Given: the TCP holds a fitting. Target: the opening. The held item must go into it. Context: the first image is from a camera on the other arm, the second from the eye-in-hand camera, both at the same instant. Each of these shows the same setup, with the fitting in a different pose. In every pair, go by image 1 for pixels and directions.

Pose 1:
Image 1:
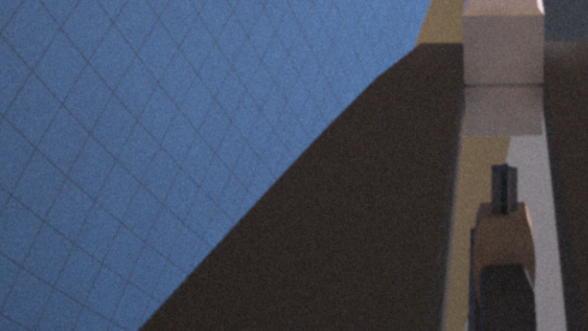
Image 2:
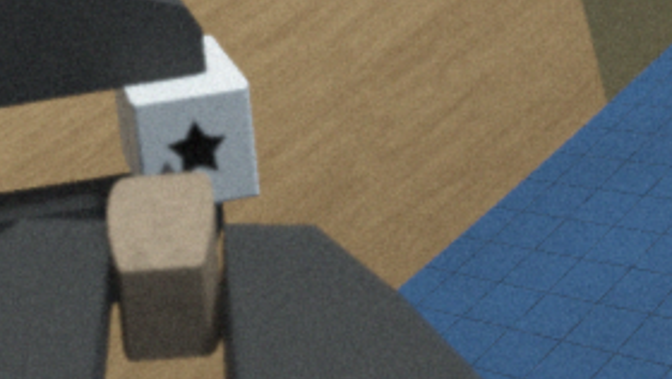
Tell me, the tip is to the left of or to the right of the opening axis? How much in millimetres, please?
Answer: 0 mm
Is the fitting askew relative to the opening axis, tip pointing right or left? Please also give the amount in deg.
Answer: 0°

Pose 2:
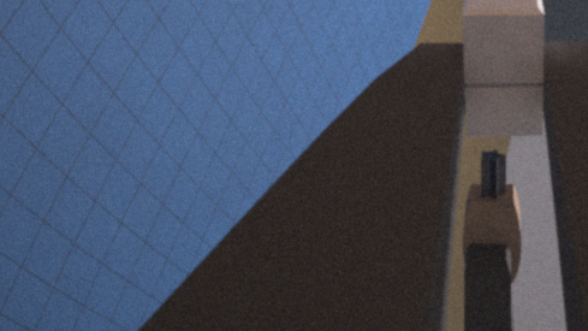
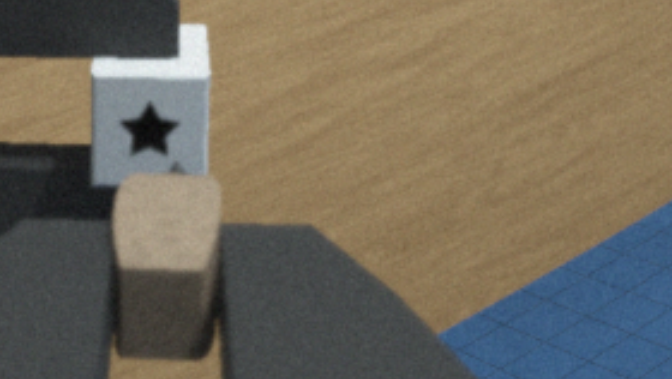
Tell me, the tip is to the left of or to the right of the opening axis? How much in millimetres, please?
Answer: left, 2 mm
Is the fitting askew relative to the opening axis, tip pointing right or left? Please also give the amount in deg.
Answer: right, 1°
